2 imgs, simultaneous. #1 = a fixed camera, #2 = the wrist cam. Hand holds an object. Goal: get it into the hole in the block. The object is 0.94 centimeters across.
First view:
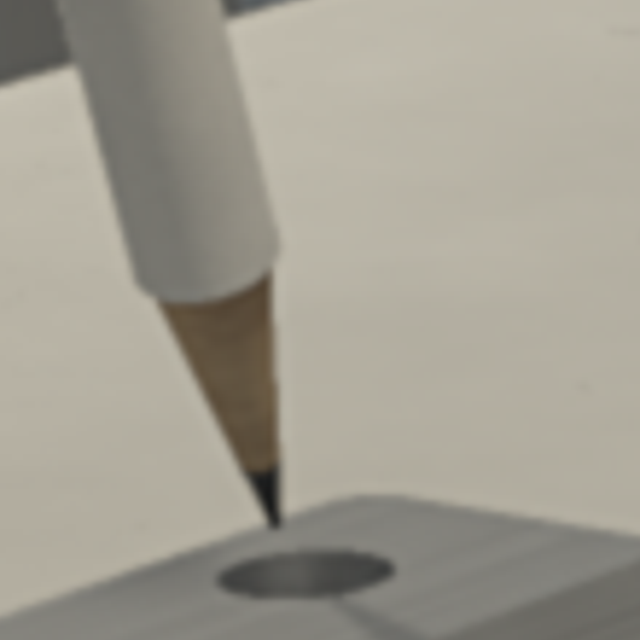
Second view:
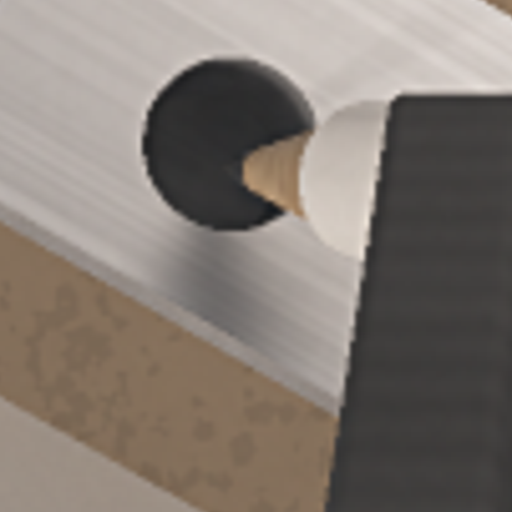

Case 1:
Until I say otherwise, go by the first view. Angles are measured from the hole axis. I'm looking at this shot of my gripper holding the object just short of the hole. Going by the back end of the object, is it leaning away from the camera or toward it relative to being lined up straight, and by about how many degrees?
Toward the camera, 19°
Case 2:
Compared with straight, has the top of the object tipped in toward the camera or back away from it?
It has tipped 19 degrees in toward the camera.
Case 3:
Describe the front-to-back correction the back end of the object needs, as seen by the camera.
Leaning away from the camera
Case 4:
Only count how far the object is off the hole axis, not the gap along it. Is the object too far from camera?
Yes
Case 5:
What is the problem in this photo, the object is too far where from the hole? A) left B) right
A
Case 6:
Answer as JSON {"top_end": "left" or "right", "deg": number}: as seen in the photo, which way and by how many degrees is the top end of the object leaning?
{"top_end": "left", "deg": 9}
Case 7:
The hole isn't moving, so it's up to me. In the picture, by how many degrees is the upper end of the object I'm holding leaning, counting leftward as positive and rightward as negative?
9°
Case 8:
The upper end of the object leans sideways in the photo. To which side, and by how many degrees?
Left, 9°
